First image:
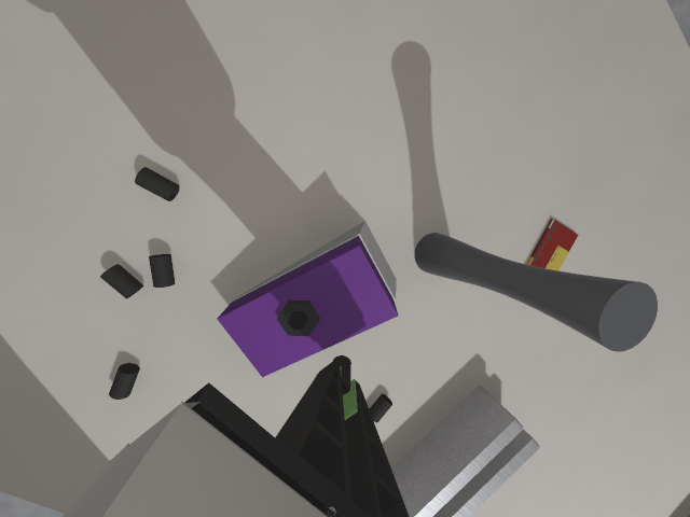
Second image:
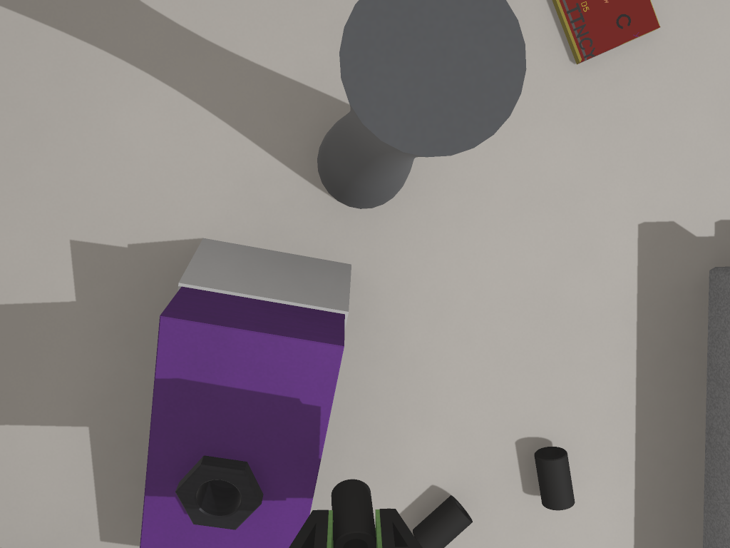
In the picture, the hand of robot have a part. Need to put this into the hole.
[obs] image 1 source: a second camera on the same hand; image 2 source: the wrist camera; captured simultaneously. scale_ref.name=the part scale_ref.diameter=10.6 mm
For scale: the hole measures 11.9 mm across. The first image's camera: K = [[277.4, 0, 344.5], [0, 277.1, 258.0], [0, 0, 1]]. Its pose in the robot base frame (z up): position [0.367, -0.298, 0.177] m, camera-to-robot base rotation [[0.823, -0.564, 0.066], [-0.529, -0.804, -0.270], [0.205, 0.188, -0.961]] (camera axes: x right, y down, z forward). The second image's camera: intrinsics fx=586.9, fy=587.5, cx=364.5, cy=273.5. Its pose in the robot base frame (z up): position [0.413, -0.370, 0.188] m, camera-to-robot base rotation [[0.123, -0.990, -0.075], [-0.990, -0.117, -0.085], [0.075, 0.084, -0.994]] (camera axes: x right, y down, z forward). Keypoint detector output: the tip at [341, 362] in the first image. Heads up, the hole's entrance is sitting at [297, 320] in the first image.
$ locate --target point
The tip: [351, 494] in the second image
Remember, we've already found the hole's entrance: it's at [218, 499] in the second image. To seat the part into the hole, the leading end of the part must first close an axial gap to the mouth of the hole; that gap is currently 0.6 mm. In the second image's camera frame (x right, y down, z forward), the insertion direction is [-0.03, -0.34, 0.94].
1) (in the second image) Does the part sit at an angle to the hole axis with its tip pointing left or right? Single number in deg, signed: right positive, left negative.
-4
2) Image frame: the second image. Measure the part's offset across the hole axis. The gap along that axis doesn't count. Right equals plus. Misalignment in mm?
34.7 mm
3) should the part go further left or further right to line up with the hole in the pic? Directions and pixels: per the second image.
further left
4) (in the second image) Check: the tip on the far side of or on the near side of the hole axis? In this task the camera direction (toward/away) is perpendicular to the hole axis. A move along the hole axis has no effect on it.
near side
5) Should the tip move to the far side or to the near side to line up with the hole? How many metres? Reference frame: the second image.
far side, 0.0071 m
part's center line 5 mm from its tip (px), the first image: [341, 369]
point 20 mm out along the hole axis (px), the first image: [289, 343]
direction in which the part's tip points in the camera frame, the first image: [0.04, -0.40, 0.92]
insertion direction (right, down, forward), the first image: [0.03, -0.32, 0.95]
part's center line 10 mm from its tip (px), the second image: [353, 524]
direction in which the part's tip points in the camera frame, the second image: [-0.08, -0.40, 0.91]
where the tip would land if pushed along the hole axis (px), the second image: [351, 492]
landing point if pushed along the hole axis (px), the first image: [341, 362]
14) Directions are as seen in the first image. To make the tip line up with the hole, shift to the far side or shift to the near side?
near side
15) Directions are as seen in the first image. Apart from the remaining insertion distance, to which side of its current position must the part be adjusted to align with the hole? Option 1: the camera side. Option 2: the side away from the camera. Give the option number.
1
